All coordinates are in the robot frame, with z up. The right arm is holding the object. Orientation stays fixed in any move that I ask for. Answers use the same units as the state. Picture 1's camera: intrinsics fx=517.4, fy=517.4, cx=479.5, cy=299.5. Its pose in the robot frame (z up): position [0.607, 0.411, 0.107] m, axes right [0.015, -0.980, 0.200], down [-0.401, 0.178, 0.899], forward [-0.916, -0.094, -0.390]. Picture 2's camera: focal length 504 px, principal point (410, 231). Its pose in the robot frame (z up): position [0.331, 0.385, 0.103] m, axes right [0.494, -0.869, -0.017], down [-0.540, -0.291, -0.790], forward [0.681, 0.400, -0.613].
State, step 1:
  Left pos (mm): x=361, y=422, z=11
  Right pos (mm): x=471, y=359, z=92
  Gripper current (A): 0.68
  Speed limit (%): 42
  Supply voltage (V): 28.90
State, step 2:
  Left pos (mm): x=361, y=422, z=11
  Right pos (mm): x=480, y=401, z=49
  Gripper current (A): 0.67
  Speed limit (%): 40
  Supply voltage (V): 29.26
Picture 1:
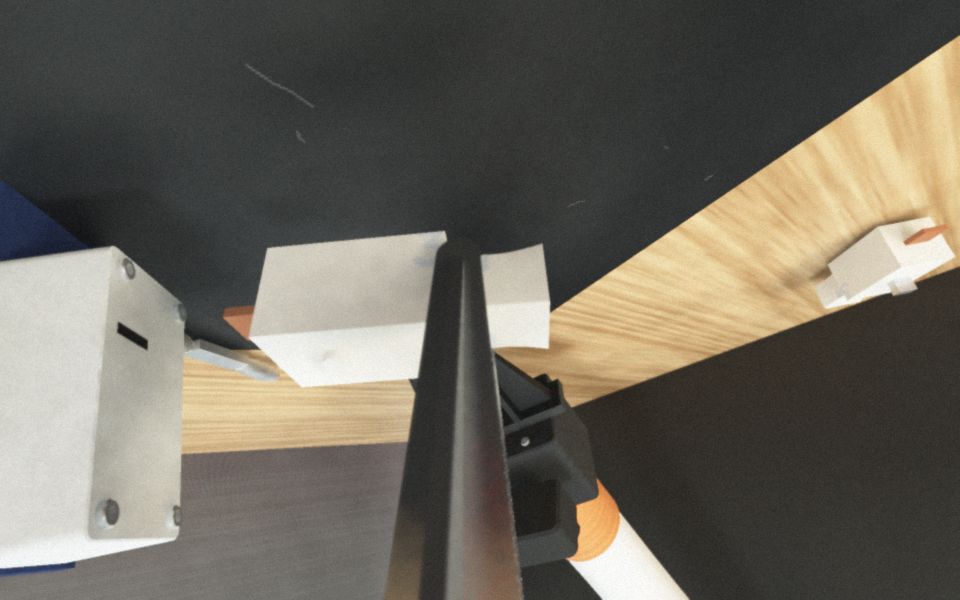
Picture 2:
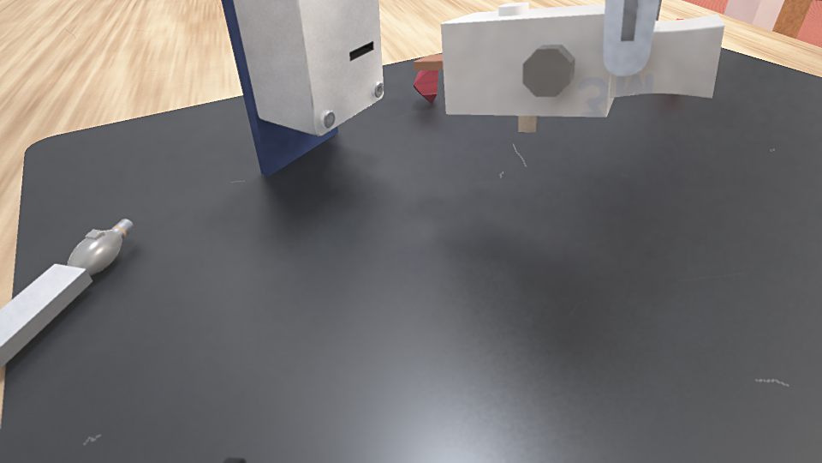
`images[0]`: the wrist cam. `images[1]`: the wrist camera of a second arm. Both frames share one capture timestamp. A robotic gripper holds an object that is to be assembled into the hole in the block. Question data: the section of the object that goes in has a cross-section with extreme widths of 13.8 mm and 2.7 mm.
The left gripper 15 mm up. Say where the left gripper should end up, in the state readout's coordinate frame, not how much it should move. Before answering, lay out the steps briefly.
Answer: Now at x=361, y=422, z=11
Move by x=0, y=0, z=15
x: 361 + 0 = 361
y: 422 + 0 = 422
z: 11 + 15 = 26
Final answer: x=361, y=422, z=26

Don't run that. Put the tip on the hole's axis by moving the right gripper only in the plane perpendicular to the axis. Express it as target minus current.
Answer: x=1, y=0, z=-1

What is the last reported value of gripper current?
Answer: 0.67 A
